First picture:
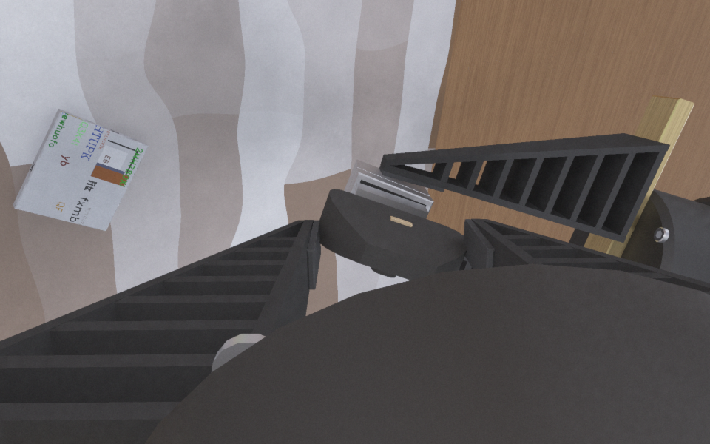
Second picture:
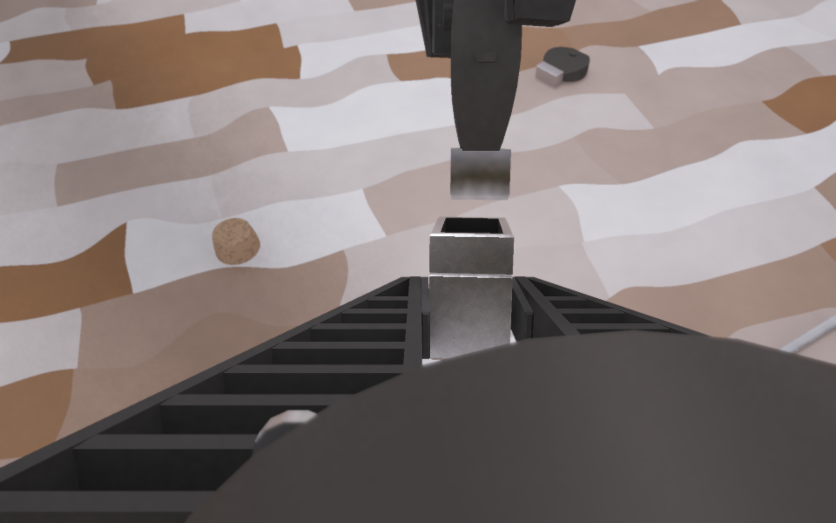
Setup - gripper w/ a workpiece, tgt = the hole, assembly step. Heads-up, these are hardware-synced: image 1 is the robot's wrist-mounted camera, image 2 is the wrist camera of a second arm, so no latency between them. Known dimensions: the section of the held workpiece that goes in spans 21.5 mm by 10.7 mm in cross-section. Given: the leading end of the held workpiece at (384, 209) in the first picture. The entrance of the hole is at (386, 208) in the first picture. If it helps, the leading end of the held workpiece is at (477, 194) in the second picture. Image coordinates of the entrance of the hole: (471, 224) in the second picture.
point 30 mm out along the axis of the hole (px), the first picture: (395, 239)
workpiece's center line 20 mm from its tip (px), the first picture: (389, 229)
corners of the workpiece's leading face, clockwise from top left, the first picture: (358, 182), (422, 204), (409, 235), (347, 213)
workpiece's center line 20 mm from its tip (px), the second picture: (479, 90)
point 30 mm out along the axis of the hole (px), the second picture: (475, 67)
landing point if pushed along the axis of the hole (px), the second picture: (476, 223)
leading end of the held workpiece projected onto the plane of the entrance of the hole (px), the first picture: (383, 204)
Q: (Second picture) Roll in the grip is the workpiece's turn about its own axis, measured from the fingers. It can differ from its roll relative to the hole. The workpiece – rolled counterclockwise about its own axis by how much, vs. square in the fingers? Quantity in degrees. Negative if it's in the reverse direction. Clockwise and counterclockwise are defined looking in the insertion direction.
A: -20
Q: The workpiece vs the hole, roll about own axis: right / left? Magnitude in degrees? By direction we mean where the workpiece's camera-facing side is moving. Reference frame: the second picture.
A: 2° right
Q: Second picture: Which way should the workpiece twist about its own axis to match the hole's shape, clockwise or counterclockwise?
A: clockwise
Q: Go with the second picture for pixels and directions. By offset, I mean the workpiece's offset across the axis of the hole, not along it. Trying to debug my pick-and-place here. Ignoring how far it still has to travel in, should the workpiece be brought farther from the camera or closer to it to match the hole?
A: Closer
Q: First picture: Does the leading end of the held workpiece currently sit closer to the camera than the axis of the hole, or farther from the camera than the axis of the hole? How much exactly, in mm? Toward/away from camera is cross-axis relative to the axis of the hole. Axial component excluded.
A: 1.6 mm closer
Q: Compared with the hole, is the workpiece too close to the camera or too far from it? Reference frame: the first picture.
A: Too close
